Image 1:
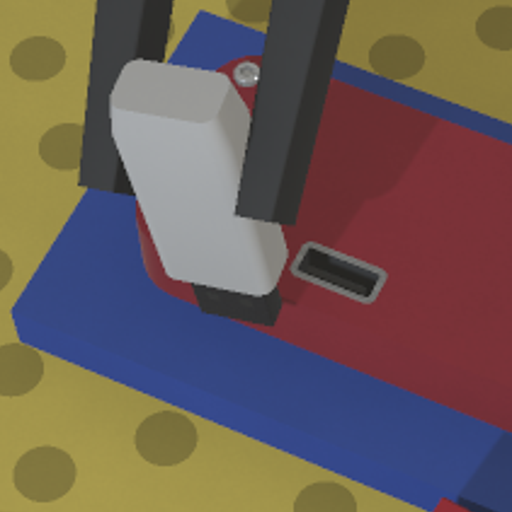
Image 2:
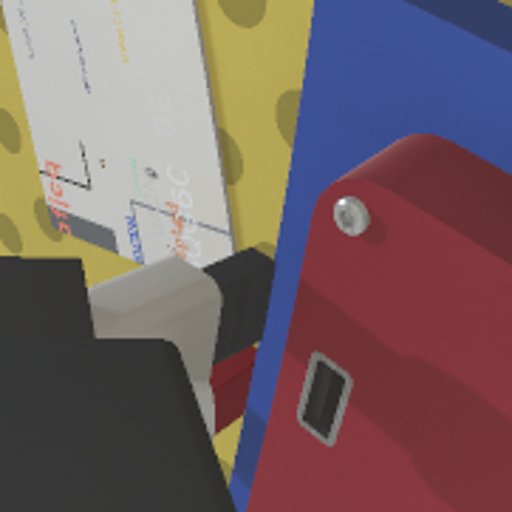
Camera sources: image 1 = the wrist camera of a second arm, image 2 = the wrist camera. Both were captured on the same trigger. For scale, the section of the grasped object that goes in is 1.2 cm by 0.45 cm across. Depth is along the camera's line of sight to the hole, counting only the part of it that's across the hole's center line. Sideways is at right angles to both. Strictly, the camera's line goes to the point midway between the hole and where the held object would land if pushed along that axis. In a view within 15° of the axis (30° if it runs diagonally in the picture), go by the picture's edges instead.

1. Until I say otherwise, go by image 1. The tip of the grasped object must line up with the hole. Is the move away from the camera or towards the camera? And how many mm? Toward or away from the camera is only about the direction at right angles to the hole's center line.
away, 6.6 mm
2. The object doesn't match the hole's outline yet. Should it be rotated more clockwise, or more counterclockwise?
It should be rotated more clockwise.
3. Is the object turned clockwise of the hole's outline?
No.
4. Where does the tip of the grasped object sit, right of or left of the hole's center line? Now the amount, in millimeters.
left, 14.9 mm
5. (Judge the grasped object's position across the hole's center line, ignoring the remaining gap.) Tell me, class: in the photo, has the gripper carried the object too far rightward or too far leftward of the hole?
It has carried it too far leftward.
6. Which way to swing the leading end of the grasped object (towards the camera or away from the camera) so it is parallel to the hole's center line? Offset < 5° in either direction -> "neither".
neither
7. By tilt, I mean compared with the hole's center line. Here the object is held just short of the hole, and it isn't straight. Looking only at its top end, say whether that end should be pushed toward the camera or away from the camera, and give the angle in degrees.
Toward the camera, 2°
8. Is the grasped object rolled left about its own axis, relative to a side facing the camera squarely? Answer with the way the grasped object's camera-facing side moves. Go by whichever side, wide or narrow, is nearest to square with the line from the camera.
yes
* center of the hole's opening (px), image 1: (338, 272)
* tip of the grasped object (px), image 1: (242, 308)
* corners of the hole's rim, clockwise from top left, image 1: (309, 246), (381, 274), (368, 298), (296, 270)
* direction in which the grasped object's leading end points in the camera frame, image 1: [0.16, 0.42, 0.89]
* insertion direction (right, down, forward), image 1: [0.01, 0.40, 0.92]
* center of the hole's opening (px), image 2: (323, 400)
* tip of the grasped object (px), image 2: (257, 293)
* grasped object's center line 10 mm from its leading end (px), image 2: (201, 320)
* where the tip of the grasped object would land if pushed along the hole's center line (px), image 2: (263, 289)
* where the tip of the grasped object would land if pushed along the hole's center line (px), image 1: (242, 312)
